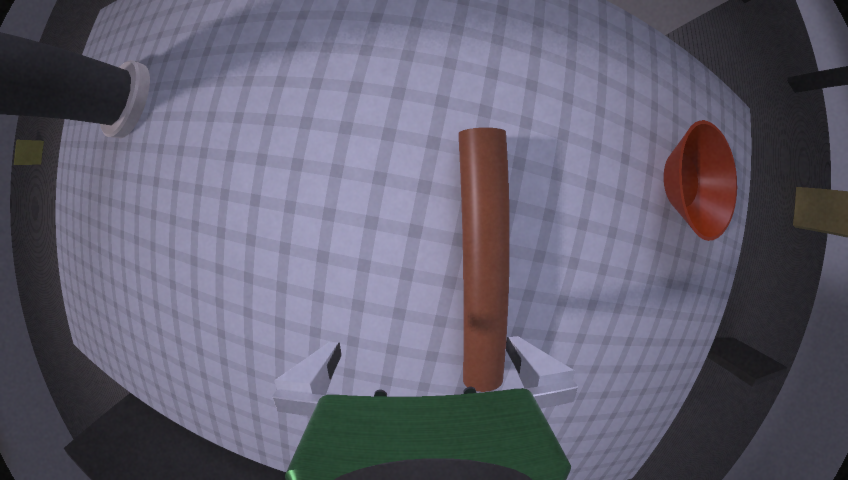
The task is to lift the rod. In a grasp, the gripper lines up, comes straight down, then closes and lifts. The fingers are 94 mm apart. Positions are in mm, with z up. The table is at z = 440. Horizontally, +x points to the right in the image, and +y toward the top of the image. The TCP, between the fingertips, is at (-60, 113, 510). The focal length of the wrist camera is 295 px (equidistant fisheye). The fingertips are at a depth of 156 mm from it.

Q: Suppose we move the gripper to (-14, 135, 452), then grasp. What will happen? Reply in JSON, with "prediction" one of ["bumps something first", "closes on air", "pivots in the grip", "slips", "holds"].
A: {"prediction": "holds"}
